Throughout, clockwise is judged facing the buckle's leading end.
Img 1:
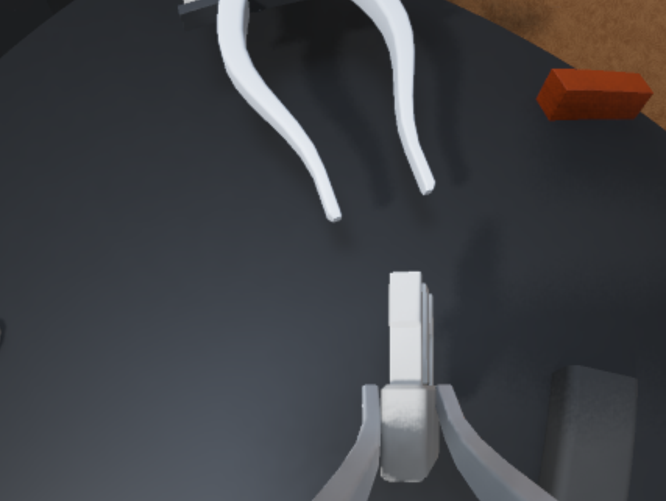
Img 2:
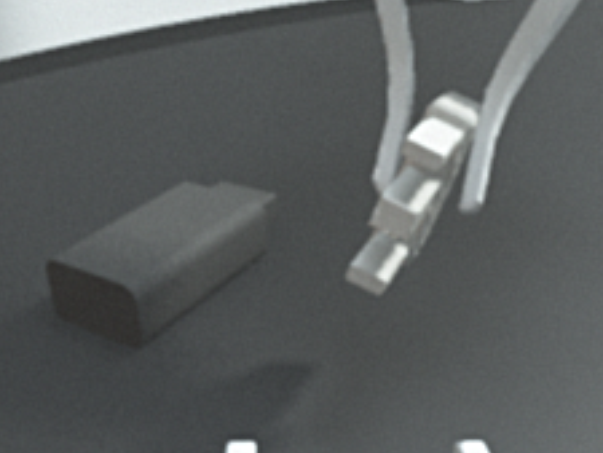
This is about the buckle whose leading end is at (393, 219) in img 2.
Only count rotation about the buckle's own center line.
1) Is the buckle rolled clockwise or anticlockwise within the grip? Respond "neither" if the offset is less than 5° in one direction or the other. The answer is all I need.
Clockwise
